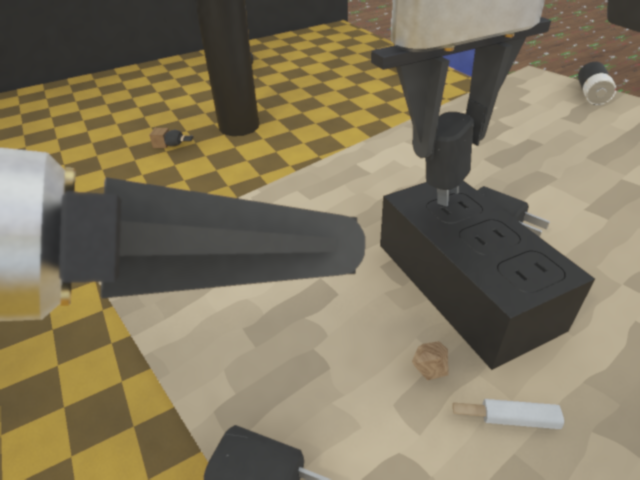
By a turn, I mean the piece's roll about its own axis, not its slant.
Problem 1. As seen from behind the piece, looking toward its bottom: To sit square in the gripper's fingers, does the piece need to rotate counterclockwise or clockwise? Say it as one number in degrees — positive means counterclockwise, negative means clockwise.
-25
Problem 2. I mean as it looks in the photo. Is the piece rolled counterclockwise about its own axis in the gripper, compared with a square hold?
yes
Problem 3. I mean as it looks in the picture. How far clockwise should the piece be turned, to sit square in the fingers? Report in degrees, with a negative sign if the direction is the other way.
25
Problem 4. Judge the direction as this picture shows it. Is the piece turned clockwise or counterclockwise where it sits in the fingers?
counterclockwise
